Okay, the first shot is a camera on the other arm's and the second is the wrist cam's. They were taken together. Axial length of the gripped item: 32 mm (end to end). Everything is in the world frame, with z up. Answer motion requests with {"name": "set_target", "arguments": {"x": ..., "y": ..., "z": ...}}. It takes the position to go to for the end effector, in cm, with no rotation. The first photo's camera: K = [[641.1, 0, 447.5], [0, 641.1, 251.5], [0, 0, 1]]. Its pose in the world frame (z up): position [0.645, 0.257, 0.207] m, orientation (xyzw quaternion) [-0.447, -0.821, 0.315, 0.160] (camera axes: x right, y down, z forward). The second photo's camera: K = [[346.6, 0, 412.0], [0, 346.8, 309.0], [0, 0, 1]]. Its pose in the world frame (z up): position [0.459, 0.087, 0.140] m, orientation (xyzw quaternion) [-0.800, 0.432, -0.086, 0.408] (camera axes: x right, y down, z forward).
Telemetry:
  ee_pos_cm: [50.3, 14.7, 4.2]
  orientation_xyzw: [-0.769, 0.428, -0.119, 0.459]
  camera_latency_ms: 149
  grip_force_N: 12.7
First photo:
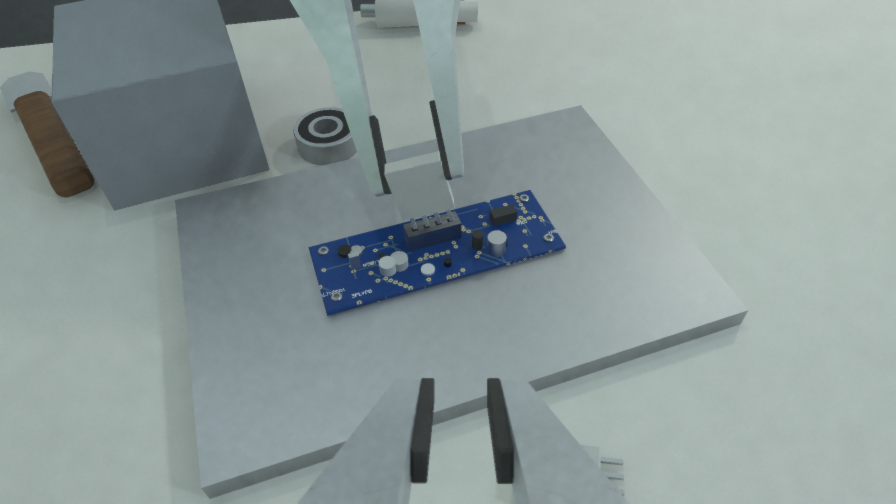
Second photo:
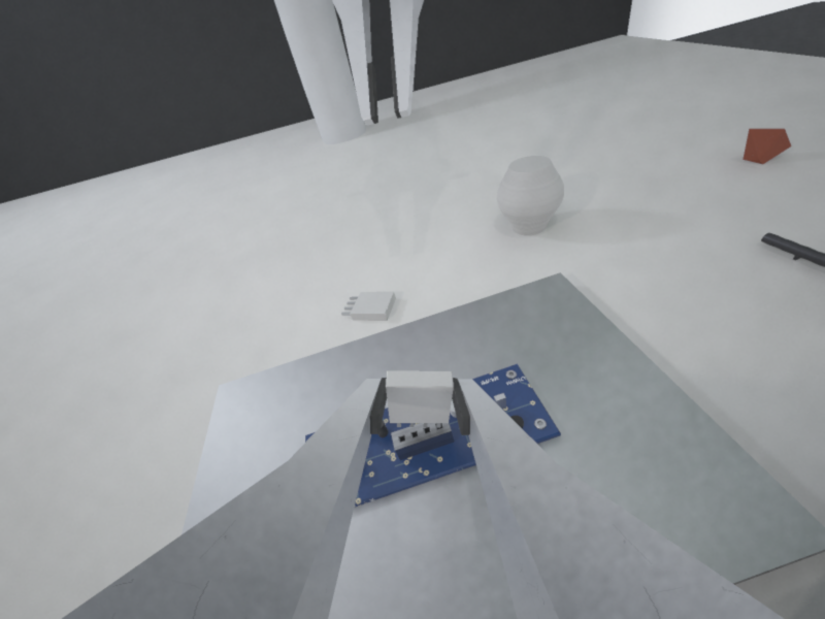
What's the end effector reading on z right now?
4.2
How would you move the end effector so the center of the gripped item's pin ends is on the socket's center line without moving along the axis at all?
{"name": "set_target", "arguments": {"x": 50.2, "y": 14.6, "z": 4.2}}
